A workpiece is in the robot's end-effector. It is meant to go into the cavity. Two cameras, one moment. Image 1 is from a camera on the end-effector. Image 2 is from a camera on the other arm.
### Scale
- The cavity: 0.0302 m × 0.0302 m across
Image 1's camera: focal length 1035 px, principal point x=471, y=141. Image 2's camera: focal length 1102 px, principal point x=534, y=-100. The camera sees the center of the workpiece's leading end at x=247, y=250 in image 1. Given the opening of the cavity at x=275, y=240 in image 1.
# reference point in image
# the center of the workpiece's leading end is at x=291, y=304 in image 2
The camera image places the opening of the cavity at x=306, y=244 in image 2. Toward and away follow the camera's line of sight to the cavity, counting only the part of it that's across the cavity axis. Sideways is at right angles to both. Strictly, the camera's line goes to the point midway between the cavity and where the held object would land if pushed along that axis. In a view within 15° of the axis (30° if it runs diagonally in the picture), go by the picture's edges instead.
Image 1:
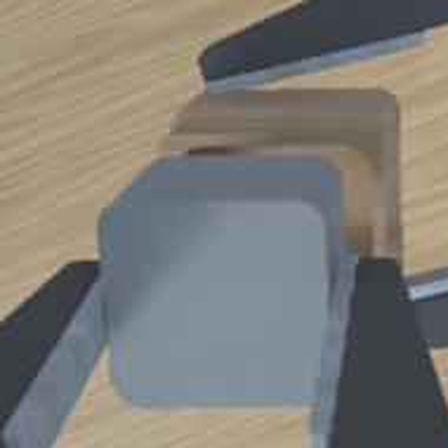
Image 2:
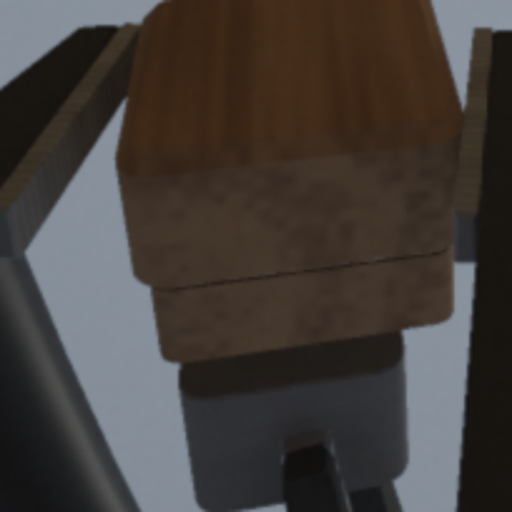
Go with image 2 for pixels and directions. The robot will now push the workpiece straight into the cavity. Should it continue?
Not yet. Move the workpiece 2.6 mm to the right and 2.2 mm nearer to the camera. Then slide it straight in.
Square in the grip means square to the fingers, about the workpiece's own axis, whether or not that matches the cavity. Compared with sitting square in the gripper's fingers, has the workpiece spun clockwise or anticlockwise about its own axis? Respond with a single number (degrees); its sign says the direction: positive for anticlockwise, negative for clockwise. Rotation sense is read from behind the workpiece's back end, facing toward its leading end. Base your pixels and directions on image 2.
0
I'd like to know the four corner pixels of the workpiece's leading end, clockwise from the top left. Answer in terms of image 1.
x=140, y=155, x=342, y=154, x=348, y=339, x=155, y=342
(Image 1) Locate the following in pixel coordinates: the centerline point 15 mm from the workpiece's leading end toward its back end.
x=226, y=290
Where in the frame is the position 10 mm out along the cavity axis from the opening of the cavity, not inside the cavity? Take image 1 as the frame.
x=265, y=263
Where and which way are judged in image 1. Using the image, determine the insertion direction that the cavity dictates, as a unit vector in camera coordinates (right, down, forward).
[-0.03, -0.24, 0.97]
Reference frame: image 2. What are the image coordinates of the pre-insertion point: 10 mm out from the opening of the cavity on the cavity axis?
x=311, y=304
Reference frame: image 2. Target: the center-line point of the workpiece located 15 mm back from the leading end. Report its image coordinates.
x=298, y=386
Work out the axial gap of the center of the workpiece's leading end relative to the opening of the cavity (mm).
11.5
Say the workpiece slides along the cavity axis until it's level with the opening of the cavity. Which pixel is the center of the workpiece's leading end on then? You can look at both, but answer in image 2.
x=285, y=236
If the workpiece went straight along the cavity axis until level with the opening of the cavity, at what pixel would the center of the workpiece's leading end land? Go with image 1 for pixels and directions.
x=260, y=224
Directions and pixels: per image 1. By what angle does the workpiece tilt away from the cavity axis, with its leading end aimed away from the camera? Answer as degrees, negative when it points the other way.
0
